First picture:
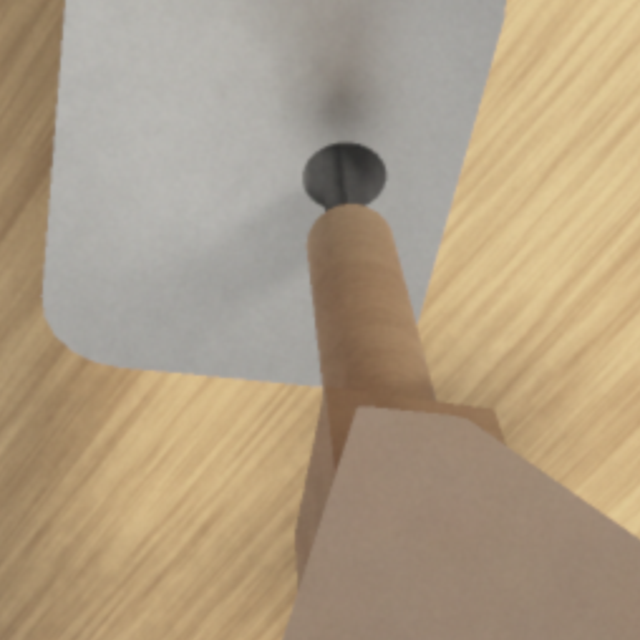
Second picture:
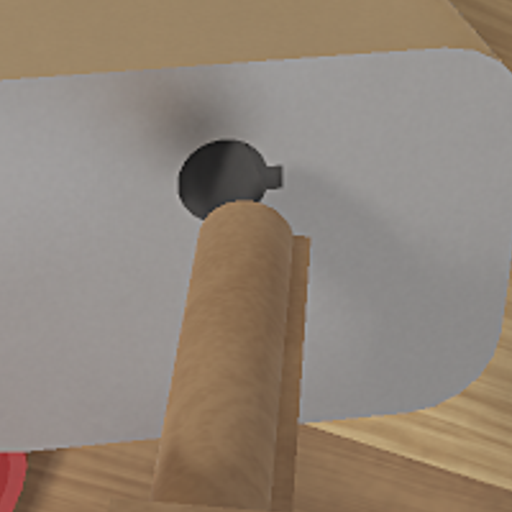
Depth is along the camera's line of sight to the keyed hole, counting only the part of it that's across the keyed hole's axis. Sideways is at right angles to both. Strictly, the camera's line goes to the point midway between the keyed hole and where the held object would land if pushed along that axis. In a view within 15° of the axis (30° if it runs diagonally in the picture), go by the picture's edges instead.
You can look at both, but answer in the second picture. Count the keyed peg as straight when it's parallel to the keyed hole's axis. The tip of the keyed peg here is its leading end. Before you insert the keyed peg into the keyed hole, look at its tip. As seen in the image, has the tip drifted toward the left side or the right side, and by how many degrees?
The right side, 15 degrees
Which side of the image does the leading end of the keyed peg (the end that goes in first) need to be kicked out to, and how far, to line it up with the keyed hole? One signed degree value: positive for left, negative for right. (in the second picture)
15°
